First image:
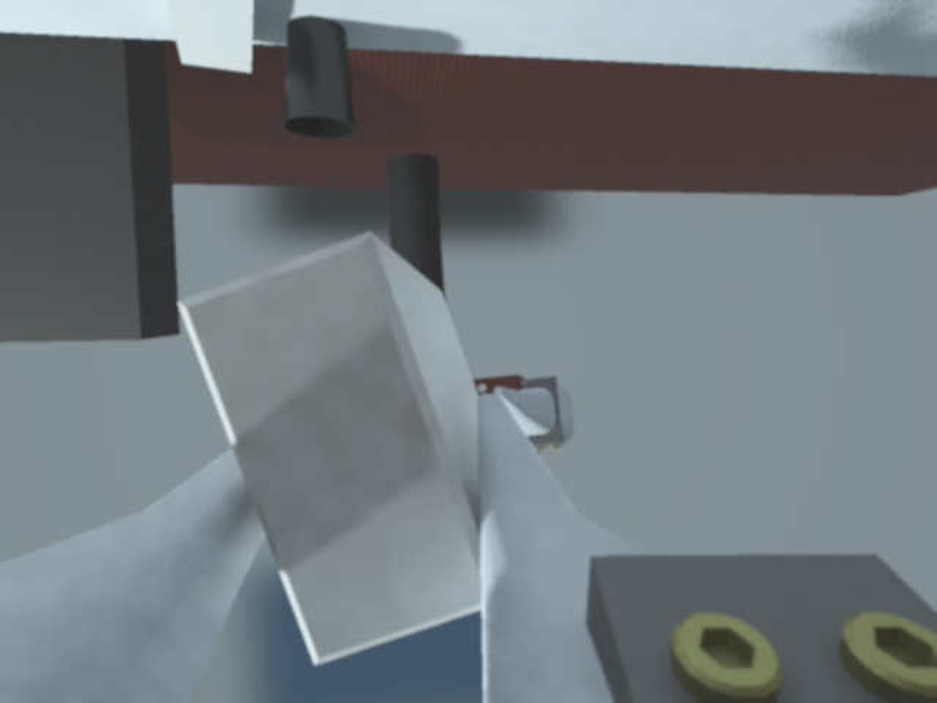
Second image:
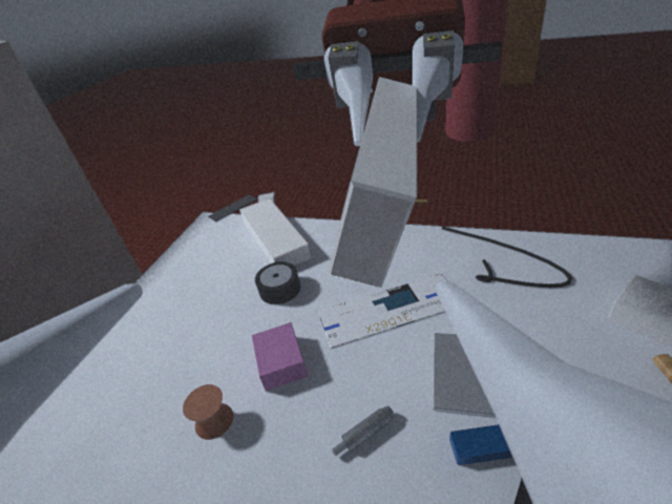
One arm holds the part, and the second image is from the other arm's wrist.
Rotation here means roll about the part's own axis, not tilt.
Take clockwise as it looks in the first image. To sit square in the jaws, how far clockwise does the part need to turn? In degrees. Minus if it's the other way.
+19
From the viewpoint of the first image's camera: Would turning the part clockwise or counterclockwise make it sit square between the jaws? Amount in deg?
19° clockwise
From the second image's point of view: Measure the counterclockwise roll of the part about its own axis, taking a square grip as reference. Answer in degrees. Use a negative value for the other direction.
-19
